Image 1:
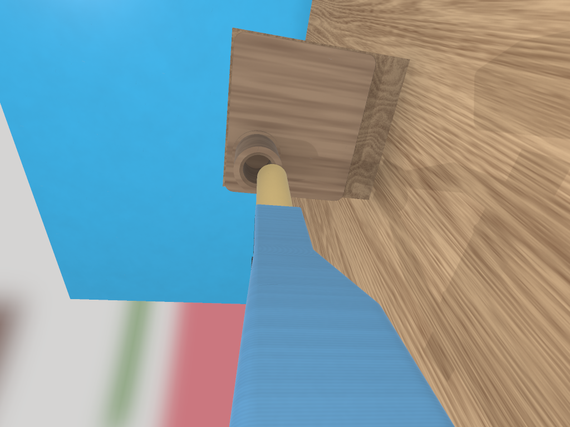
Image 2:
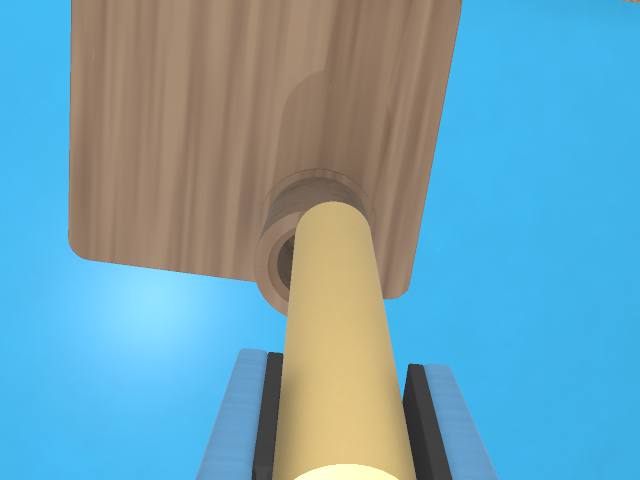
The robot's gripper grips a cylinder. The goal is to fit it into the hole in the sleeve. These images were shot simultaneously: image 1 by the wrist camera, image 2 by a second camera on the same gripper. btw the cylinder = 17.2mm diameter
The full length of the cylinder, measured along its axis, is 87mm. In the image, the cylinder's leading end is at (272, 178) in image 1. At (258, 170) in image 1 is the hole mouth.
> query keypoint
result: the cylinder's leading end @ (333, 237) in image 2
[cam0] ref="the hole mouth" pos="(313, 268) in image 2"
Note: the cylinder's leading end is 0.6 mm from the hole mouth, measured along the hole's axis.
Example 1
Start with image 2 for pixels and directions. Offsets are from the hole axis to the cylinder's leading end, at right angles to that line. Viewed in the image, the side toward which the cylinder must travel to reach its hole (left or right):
Left

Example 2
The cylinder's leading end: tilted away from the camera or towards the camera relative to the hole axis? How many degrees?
Towards, 3°

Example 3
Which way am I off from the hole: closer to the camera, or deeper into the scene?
Closer to the camera.

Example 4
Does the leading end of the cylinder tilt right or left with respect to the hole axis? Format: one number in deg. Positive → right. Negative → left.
-2

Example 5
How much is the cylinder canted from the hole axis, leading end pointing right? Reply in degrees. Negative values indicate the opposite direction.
-2

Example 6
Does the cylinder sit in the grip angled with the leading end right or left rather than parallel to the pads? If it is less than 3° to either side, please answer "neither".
neither
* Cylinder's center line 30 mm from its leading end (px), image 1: (273, 201)
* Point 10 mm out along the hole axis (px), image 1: (259, 176)
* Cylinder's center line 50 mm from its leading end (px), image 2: (338, 351)
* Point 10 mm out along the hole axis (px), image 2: (312, 284)
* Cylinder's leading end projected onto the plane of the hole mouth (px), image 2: (333, 236)
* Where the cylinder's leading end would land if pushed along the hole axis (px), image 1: (271, 177)
